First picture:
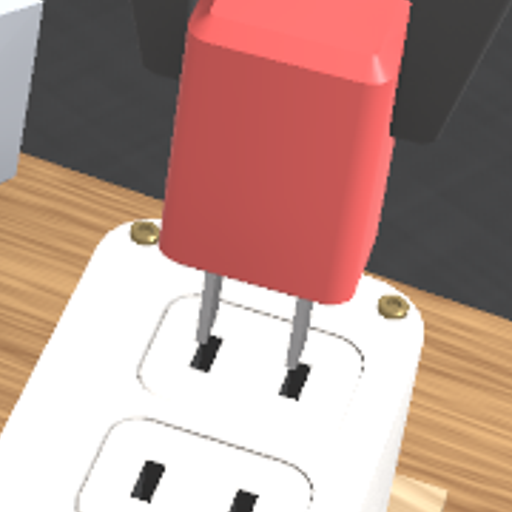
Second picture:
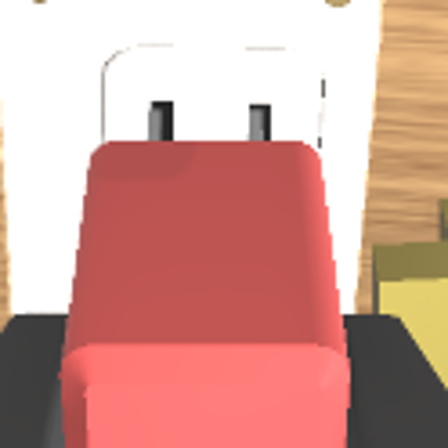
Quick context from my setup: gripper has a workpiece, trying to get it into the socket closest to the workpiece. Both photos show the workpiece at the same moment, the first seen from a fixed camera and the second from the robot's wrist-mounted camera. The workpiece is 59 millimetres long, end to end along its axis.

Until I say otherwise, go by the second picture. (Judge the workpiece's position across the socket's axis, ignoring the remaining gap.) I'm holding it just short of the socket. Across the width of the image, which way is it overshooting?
To the left.

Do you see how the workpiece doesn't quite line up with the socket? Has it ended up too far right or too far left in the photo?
It's ended up too far left.

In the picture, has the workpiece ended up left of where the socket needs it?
Yes

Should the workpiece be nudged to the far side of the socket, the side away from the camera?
Yes

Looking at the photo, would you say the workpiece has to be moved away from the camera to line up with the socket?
Yes

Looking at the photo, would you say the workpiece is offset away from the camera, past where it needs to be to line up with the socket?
No
